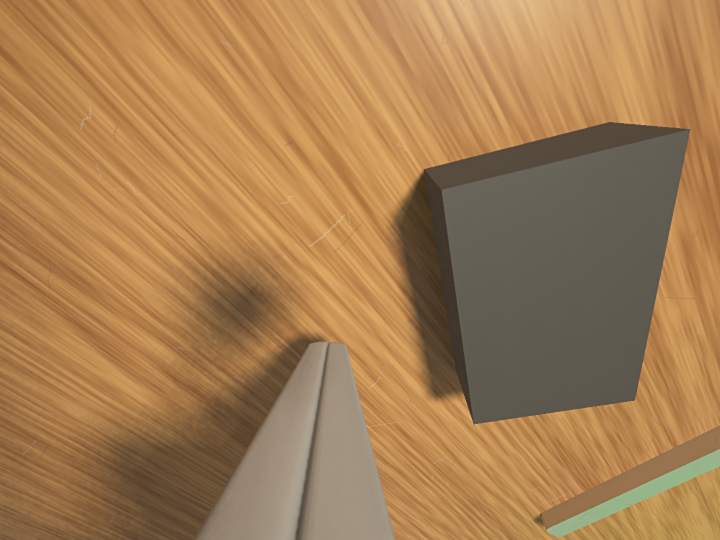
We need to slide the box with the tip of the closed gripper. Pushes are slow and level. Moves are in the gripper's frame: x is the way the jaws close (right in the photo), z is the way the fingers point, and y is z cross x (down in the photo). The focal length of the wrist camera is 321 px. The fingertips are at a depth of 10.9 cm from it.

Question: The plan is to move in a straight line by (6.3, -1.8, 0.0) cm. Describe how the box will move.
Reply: It slides along with almost no turn.

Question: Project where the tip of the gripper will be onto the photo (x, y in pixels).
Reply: (529, 308)

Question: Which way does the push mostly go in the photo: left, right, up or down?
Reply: right
